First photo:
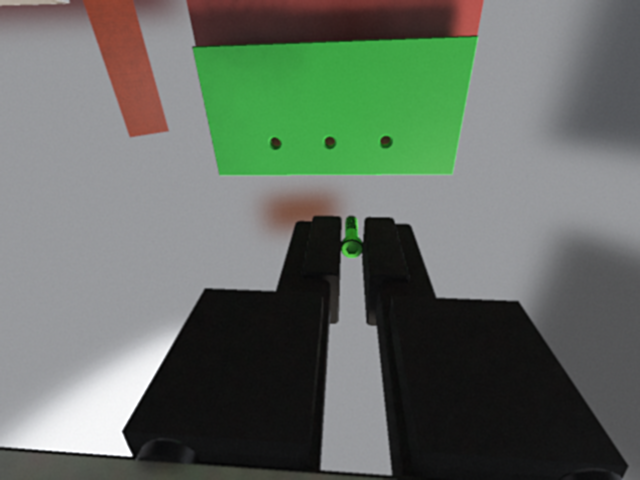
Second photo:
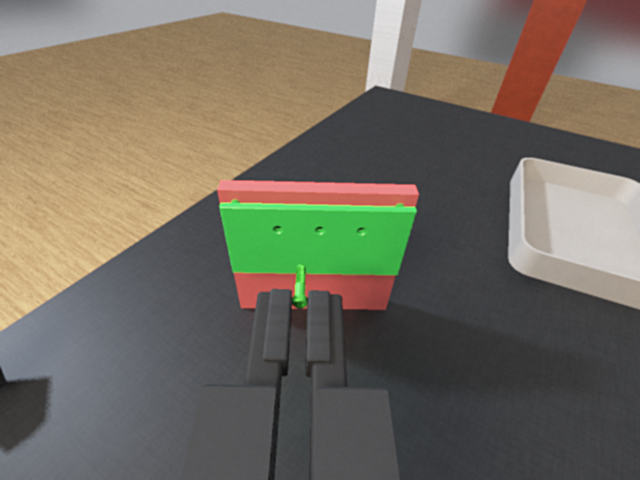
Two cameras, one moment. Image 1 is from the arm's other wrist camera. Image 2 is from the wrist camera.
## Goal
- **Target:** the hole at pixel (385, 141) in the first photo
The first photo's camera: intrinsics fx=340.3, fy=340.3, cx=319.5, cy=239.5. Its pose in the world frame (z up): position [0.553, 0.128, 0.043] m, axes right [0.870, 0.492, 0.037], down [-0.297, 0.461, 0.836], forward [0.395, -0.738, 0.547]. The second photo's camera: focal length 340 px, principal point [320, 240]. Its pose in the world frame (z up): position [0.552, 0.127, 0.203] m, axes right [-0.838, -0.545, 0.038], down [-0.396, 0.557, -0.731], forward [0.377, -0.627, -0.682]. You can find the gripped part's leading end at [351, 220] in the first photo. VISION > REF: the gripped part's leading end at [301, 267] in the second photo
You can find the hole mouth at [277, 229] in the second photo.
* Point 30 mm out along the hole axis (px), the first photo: [393, 170]
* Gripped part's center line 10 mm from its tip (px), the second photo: [300, 287]
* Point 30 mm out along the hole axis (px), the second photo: [272, 272]
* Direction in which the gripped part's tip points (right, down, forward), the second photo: [0.00, -0.72, 0.69]
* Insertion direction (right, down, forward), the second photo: [-0.01, -0.68, 0.73]
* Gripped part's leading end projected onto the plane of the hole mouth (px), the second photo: [303, 210]
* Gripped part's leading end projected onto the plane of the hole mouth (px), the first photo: [351, 174]

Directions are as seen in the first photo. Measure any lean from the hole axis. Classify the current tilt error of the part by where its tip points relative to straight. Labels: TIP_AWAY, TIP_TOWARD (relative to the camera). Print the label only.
TIP_AWAY

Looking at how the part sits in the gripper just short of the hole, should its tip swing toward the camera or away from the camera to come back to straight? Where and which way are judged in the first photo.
Its tip should swing 3° toward the camera.

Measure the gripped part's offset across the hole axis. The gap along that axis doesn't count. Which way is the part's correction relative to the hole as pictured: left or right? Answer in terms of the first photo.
Right

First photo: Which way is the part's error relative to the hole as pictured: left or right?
Left

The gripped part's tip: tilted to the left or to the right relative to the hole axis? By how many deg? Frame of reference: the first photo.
1° left

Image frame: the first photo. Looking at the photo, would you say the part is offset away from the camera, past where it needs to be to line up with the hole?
Yes

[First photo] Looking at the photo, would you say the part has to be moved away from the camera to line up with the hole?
No
